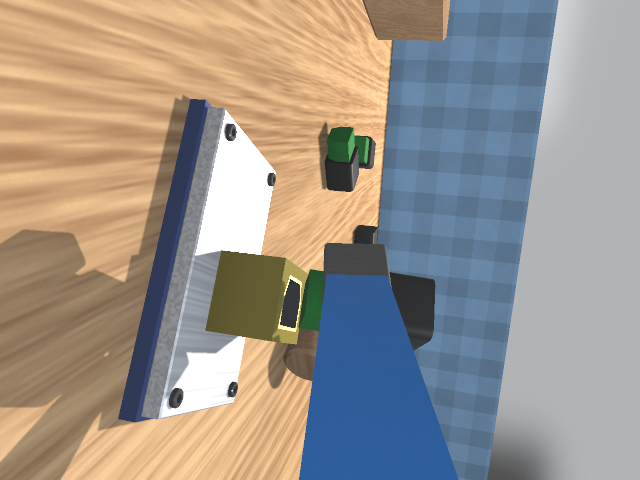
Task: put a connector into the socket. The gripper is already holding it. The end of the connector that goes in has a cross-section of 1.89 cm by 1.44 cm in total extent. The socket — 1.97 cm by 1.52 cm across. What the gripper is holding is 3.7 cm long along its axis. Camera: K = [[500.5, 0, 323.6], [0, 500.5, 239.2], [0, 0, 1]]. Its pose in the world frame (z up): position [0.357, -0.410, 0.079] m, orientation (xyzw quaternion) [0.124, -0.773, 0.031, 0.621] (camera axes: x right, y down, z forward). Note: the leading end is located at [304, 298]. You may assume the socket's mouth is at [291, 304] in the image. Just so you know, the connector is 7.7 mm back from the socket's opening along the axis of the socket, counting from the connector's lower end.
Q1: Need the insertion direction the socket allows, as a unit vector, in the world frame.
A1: [0.00, 0.00, -1.00]
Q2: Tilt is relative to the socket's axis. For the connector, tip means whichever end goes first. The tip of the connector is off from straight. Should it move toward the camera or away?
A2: away
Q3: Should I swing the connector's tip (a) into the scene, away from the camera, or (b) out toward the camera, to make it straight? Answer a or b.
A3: a
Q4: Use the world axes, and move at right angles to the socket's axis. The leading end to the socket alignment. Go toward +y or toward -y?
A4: +y
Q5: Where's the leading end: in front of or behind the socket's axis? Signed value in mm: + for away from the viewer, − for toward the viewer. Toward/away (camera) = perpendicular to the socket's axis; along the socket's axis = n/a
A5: -14.1
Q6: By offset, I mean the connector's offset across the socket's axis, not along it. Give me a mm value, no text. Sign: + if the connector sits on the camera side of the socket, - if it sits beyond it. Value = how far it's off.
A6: 14.1
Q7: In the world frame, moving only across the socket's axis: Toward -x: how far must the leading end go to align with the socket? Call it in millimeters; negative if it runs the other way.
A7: 14.2
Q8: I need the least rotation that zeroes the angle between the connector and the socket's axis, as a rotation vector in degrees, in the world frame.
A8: [0, 18, 0]
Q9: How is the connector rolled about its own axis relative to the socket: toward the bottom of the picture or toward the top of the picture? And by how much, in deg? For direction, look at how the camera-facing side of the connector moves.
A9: up, 12°
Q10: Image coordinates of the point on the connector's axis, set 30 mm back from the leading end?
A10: [399, 313]
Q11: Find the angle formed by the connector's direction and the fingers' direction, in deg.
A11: 90°
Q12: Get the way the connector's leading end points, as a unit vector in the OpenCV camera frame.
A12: [-0.98, -0.17, -0.08]
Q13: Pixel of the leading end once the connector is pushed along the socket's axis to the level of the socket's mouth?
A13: [280, 294]
